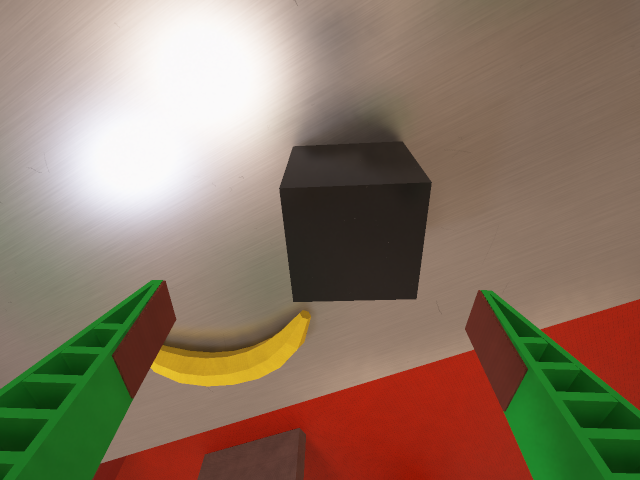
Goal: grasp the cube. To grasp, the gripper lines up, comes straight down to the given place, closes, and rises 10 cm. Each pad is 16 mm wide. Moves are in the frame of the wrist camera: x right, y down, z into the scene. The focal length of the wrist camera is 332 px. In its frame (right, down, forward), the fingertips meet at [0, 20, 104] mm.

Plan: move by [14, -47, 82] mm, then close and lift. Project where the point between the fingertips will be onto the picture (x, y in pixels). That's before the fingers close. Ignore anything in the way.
[344, 192]

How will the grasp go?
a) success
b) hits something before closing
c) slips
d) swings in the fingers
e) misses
a
